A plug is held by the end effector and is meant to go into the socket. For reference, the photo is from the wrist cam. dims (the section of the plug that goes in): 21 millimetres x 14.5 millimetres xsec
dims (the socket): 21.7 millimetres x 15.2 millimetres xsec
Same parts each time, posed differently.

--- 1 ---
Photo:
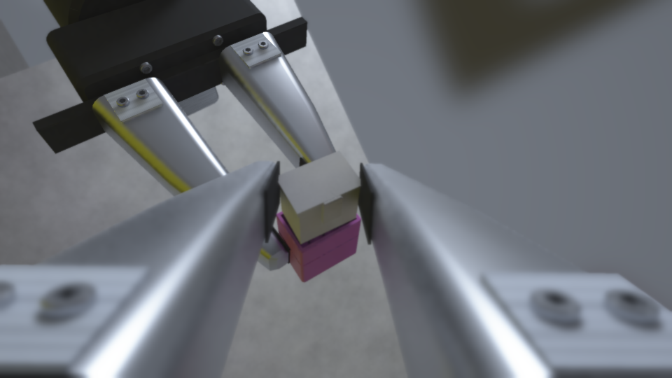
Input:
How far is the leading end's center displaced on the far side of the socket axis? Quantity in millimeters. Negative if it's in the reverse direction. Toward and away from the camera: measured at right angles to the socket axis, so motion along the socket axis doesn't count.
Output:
0

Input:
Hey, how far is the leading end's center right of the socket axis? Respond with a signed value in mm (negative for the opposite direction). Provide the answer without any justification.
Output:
0

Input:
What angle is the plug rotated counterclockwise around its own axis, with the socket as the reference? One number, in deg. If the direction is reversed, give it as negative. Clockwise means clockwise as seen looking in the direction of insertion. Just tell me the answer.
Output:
-3

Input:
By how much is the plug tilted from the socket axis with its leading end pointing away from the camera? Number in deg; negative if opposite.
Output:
2
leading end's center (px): (318, 214)
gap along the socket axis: 1 mm

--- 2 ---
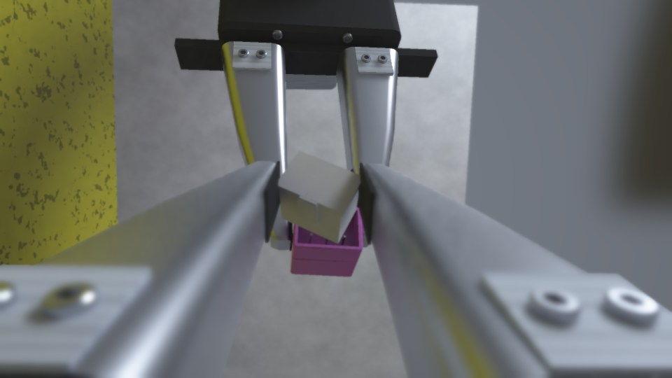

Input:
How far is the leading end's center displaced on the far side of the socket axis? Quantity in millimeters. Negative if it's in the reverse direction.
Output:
-1

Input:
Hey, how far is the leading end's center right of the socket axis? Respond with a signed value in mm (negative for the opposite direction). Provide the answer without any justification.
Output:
-4

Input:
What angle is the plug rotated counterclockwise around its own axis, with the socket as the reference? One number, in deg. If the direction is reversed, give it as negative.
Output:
-26

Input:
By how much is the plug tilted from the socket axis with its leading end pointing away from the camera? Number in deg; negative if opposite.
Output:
1
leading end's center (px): (319, 214)
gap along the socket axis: 8 mm
